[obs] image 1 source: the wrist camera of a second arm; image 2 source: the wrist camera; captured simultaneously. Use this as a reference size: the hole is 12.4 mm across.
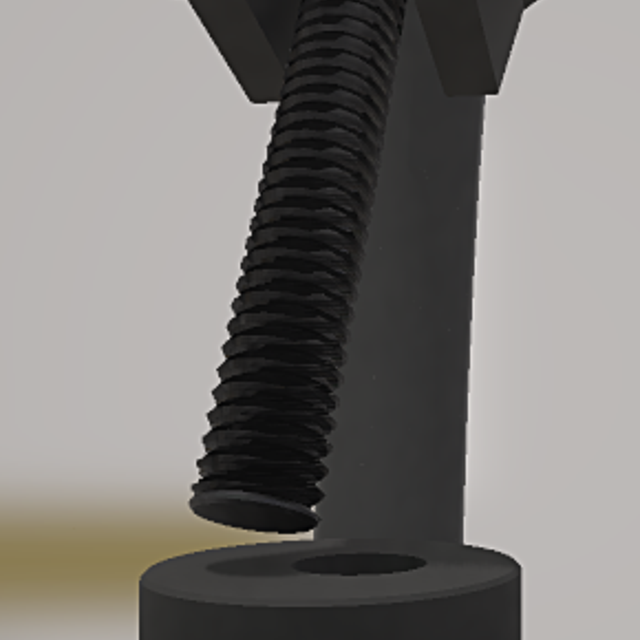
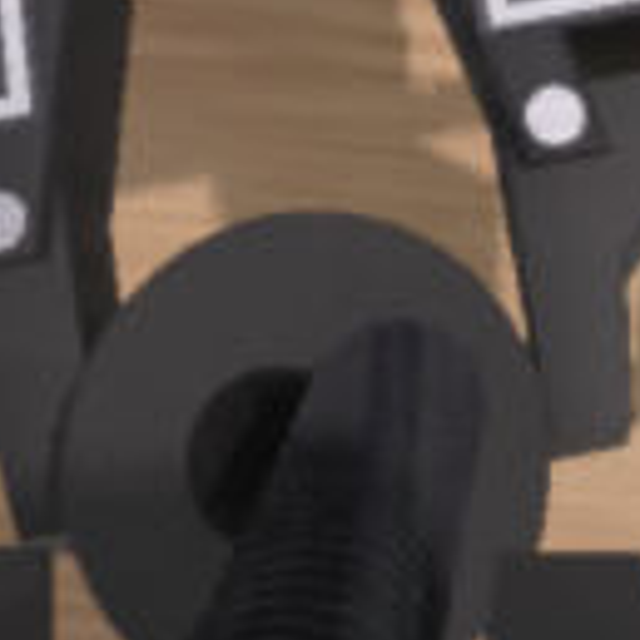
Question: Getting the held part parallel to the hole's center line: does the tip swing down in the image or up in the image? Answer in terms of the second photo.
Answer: Down
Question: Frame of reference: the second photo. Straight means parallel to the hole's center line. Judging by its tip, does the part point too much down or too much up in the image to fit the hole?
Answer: up
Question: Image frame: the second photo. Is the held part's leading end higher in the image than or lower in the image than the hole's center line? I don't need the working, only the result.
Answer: Higher
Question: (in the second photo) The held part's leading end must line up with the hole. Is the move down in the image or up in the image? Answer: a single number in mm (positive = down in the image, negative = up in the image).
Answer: 3
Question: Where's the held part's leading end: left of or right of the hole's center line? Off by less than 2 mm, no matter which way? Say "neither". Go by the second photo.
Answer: Right
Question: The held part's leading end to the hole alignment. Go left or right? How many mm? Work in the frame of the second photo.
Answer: Left, 9 mm
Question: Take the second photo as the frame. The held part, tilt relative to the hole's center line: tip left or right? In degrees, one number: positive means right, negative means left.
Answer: 2
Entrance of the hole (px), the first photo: (359, 563)
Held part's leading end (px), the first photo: (253, 519)
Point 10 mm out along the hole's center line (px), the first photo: (360, 454)
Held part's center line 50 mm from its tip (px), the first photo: (340, 74)
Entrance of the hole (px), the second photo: (275, 457)
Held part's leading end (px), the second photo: (400, 401)
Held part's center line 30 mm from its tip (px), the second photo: (346, 564)
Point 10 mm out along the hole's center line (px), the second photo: (257, 449)
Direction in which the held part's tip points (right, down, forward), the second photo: [0.04, -0.02, 1.00]
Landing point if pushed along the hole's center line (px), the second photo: (404, 406)
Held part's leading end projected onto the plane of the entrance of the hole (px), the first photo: (252, 566)
